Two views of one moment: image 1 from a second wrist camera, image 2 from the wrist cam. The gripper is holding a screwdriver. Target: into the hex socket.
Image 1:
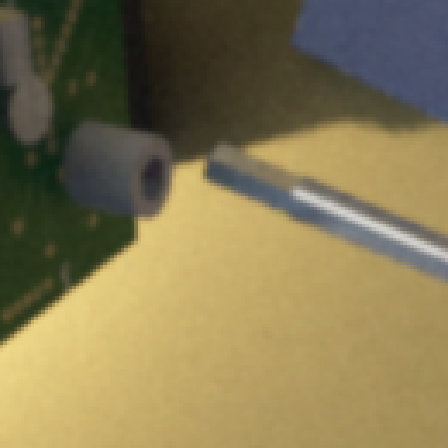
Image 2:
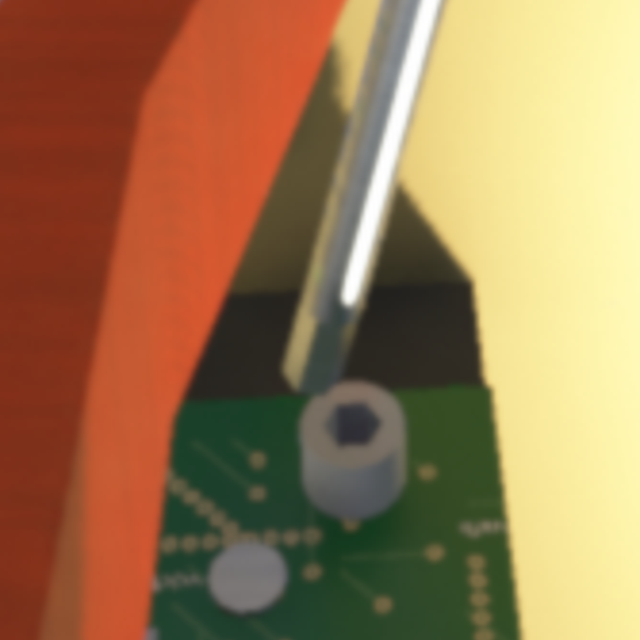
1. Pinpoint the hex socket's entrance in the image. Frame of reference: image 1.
(153, 178)
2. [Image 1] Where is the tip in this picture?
(212, 161)
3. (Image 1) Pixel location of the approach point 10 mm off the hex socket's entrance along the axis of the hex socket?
(239, 197)
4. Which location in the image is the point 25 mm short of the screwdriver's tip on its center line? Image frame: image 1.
(420, 249)
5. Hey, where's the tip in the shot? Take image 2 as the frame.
(311, 376)
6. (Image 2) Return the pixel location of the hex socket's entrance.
(352, 424)
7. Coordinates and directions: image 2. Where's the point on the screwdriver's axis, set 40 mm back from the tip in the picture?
(398, 57)
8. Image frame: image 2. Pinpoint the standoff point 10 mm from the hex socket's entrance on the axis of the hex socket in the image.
(350, 353)
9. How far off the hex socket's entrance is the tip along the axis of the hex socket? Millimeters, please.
7.0 mm
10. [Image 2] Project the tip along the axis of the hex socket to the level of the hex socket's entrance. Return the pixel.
(313, 425)
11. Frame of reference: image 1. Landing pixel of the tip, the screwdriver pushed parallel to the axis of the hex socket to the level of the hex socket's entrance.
(151, 147)
